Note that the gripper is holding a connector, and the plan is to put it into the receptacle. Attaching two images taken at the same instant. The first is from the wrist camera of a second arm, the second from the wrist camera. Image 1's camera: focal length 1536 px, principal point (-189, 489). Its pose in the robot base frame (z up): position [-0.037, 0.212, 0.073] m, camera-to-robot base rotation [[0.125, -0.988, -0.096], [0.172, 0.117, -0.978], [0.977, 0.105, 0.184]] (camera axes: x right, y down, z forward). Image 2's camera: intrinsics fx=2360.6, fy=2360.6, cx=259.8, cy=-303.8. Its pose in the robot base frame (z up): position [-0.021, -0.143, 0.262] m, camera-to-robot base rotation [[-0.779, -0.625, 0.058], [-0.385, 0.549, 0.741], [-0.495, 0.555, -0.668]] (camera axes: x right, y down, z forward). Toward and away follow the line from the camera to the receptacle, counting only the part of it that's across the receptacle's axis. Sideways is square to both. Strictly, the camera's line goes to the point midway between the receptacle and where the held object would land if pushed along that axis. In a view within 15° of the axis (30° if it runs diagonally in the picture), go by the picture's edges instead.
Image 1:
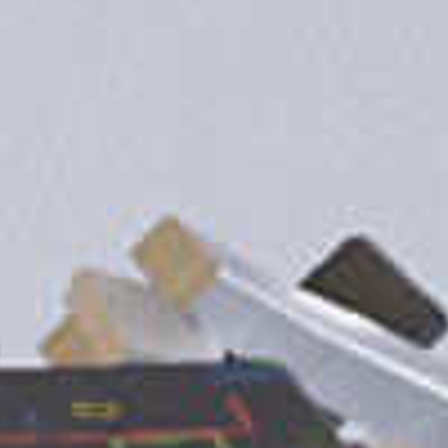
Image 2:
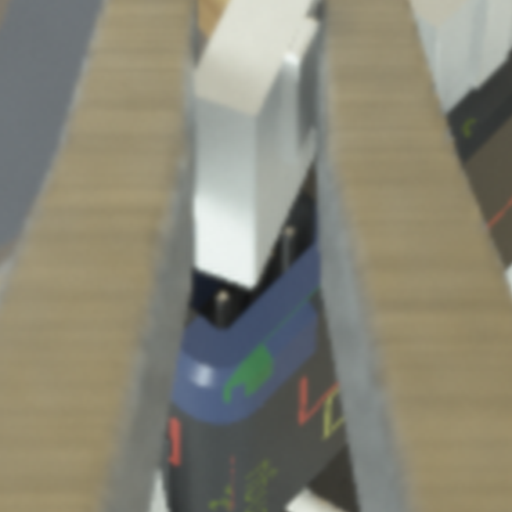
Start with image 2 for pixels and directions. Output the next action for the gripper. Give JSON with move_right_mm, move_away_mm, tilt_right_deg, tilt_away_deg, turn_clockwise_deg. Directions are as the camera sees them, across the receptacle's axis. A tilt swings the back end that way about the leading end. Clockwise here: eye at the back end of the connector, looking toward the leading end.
{"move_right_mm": 0.1, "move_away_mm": 0.1, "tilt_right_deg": 0, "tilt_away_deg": 0, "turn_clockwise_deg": 20}

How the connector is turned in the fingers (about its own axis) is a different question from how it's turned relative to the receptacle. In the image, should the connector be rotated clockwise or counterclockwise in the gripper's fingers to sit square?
counterclockwise

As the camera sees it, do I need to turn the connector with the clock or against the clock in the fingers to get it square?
against
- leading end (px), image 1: (171, 382)
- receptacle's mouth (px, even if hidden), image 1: (186, 409)
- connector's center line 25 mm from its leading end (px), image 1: (129, 305)
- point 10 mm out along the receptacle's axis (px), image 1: (166, 374)
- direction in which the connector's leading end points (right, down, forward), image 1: [0.03, 0.48, -0.88]
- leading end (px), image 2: (256, 208)
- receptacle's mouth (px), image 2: (256, 254)
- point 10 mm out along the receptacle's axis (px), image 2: (258, 194)
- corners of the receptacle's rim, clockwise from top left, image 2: (170, 291), (288, 178), (339, 218), (223, 334)
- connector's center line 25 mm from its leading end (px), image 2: (259, 38)
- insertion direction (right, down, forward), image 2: [-0.01, 0.70, 0.72]
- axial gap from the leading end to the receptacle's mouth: 7.9 mm
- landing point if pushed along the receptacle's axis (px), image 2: (255, 255)
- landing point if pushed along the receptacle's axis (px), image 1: (187, 409)
